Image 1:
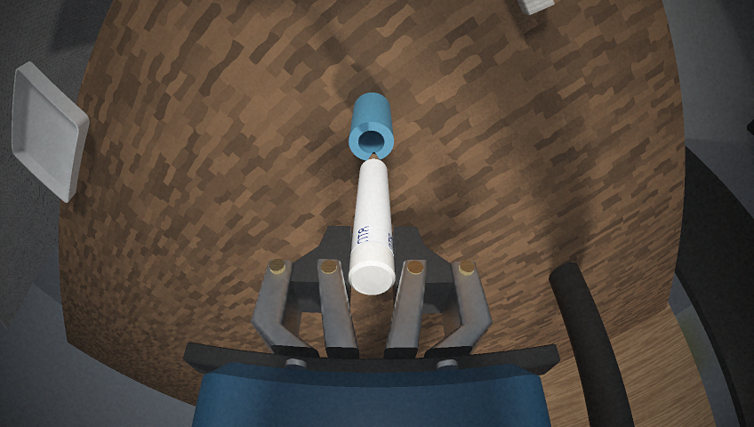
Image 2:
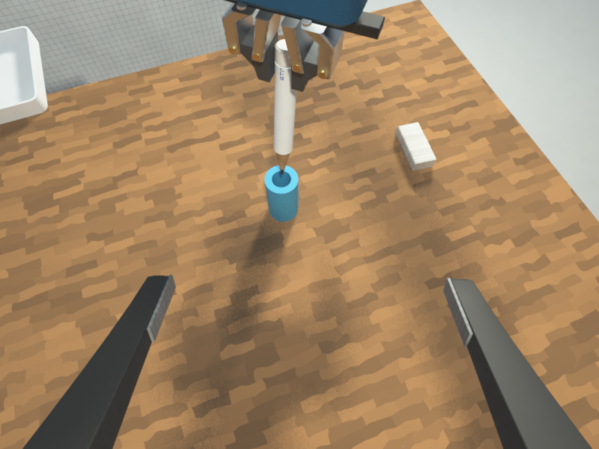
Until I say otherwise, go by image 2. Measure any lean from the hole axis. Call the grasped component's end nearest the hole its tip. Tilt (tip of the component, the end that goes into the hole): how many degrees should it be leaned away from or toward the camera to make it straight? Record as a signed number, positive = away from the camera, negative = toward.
10°
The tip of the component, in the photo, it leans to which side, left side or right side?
left
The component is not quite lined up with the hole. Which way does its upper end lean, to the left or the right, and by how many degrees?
To the right, 4°
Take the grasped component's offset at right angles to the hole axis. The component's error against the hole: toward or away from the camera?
Toward
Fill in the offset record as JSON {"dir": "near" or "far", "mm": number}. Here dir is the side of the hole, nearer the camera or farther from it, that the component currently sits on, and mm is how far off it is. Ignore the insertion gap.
{"dir": "near", "mm": 2}
